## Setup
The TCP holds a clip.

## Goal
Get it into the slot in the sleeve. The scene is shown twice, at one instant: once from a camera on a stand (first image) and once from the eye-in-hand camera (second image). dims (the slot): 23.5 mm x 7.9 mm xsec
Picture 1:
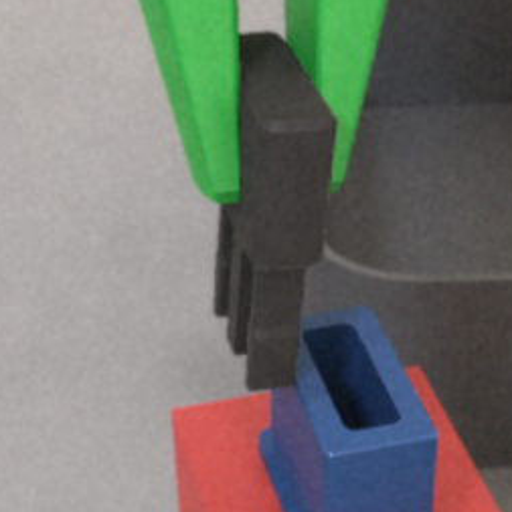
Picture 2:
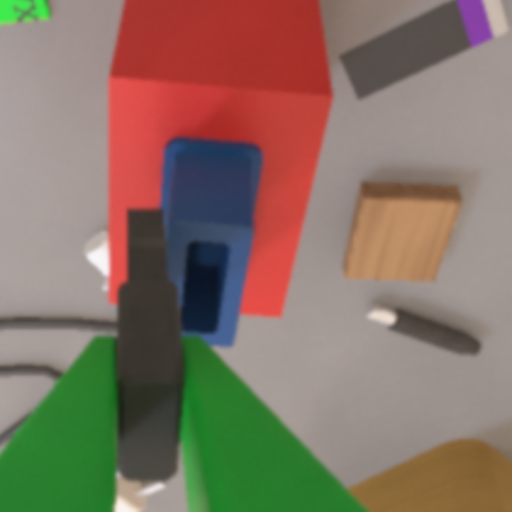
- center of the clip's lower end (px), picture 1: (252, 346)
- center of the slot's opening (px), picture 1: (349, 374)
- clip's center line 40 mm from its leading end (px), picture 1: (273, 84)
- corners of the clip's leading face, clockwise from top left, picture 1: (212, 309), (256, 305), (294, 386), (248, 391)
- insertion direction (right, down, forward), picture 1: [0.07, 0.75, 0.66]
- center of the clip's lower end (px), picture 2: (144, 253)
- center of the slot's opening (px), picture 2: (203, 290)
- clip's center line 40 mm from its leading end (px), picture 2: (149, 429)
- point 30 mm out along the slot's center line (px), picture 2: (198, 413)
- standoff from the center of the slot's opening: 1.0 mm
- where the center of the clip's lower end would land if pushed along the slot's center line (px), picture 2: (144, 249)
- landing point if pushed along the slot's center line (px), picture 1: (252, 352)

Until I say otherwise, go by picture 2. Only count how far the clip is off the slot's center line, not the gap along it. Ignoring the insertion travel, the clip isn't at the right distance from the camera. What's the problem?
It's too close to the camera.

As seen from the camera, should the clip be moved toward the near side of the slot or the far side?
far

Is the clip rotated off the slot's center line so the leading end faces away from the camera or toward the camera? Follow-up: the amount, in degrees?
toward, 0.2 deg

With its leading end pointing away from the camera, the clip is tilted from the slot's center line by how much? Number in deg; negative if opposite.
-0.2

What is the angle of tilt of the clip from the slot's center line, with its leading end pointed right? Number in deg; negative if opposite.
-5.2

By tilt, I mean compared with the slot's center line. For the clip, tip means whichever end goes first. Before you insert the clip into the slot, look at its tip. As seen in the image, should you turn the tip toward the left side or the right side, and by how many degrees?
The right side, 5.2 degrees

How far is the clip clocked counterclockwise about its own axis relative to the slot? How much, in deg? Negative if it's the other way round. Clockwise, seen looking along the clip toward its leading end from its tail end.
1.2

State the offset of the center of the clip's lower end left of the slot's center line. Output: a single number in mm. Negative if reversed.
11.4

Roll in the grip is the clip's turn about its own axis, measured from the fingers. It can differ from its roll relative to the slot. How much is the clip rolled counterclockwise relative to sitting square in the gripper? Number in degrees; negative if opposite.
0.0
